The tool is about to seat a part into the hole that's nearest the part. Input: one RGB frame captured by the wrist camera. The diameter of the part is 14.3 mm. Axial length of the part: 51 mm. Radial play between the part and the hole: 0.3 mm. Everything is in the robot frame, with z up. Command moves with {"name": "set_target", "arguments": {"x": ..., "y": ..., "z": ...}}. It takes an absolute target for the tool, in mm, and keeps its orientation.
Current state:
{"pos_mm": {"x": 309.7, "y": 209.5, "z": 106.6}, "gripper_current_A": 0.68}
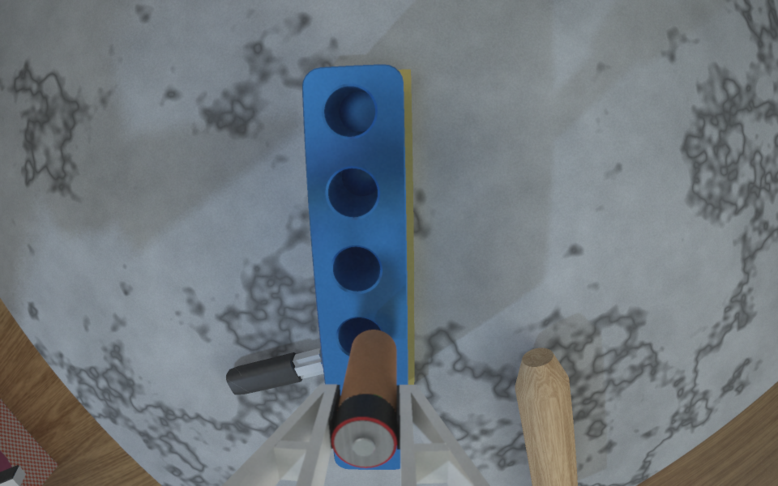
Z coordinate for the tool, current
106.6 mm

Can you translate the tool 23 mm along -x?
{"name": "set_target", "arguments": {"x": 286.7, "y": 209.5, "z": 106.6}}

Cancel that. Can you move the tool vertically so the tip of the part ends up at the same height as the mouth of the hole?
{"name": "set_target", "arguments": {"x": 309.7, "y": 209.5, "z": 99.6}}
